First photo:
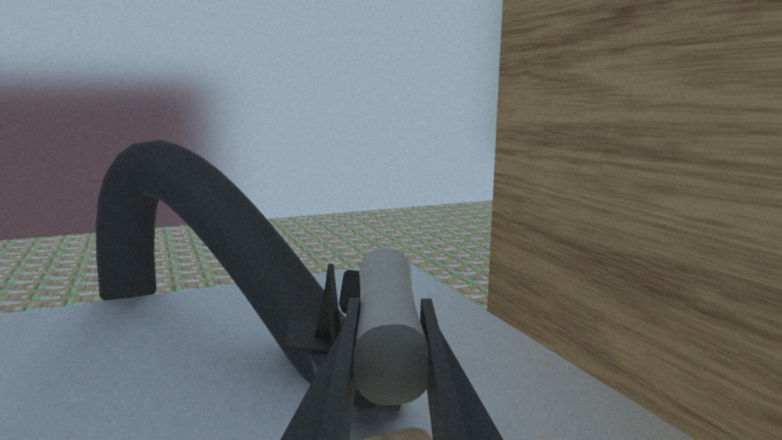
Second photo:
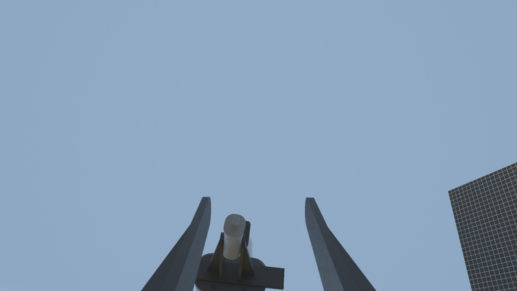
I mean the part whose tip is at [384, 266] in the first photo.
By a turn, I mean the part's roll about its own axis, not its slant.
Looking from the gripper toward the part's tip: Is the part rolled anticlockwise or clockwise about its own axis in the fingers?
anticlockwise
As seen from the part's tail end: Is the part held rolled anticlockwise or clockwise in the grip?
anticlockwise
